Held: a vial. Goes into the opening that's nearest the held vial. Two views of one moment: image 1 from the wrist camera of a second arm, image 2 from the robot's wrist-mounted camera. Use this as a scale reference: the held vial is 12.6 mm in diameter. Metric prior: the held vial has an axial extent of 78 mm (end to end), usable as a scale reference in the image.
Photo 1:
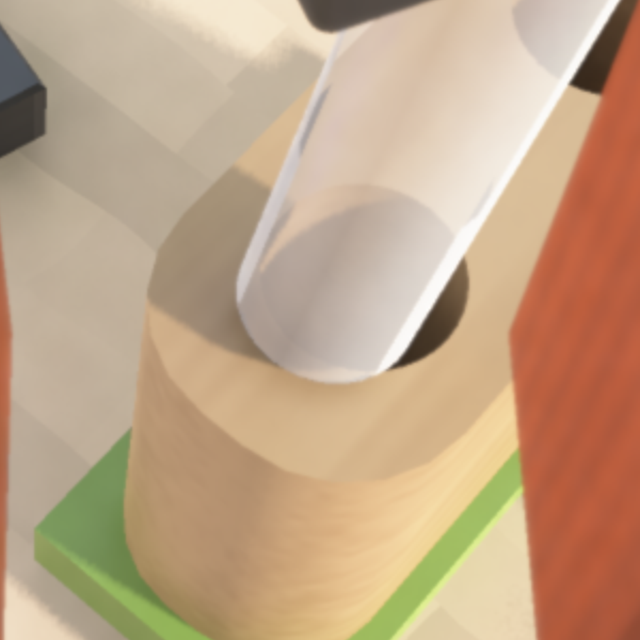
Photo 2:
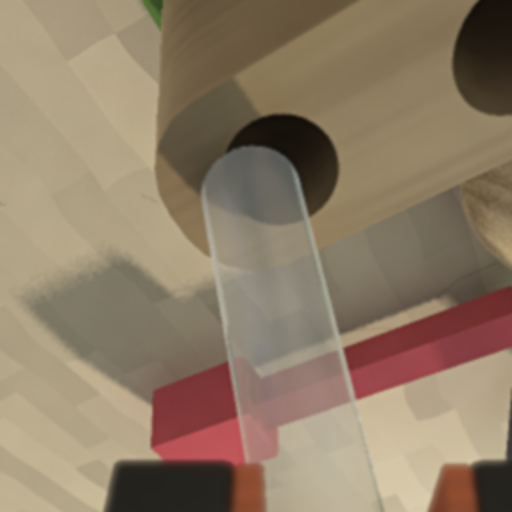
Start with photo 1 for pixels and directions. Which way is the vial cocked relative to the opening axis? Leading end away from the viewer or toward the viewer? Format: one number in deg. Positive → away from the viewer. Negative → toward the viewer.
-4

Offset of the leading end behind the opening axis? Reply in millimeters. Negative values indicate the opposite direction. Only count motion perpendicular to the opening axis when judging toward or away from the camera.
-3.8

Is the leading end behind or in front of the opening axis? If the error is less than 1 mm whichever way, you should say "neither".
in front

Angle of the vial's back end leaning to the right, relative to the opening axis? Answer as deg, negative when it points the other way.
5

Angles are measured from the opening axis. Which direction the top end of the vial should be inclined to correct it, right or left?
It should be inclined to the left.
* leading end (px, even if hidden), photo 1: (322, 307)
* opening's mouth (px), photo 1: (364, 275)
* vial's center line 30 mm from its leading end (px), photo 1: (451, 55)
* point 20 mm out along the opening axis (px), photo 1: (413, 128)
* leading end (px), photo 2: (249, 190)
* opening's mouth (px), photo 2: (280, 173)
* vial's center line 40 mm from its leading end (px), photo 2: (303, 442)
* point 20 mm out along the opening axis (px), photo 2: (287, 287)
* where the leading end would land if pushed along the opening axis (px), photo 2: (249, 185)
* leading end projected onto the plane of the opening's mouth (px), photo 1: (321, 312)
